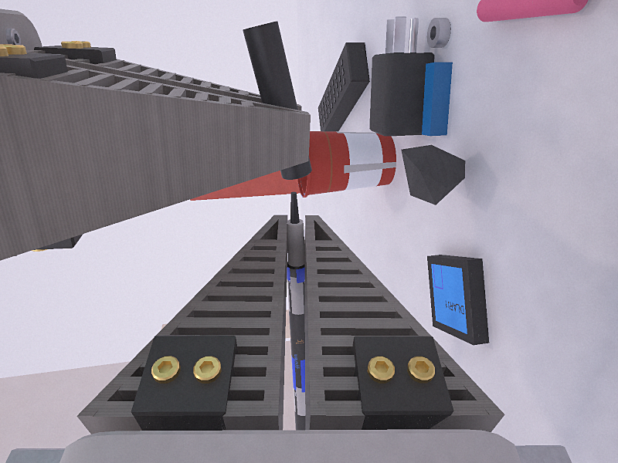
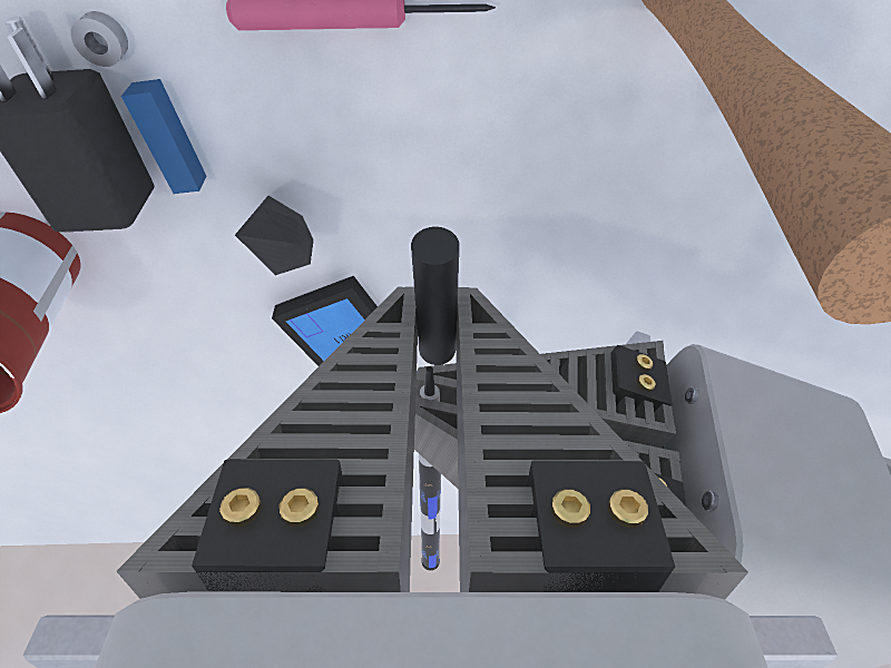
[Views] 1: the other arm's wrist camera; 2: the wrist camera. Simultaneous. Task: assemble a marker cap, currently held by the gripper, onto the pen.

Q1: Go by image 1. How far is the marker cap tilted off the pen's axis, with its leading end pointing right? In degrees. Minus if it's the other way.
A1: 11.2

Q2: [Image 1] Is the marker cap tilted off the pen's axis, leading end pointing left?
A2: no

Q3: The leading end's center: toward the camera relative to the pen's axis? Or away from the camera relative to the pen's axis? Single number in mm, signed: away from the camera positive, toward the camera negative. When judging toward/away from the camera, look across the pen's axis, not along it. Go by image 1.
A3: -1.8

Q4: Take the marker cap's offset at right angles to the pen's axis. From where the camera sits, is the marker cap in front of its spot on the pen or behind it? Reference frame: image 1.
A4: in front

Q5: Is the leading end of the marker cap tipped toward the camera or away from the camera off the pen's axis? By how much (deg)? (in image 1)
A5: away, 0.7°
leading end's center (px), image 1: (297, 174)
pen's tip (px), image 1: (293, 192)
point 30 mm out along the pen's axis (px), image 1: (289, 92)
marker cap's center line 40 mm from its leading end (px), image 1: (261, 30)
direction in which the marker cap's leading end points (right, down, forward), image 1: [0.22, 0.87, 0.45]
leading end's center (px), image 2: (437, 349)
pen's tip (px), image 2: (429, 368)
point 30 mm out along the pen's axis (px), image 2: (429, 285)
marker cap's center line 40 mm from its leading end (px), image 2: (435, 249)
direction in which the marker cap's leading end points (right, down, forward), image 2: [0.00, 0.51, 0.86]
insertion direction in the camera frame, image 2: [-0.02, 0.66, 0.75]
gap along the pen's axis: 6.7 mm
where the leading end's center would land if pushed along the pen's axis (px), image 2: (437, 365)
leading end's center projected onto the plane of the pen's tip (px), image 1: (297, 194)
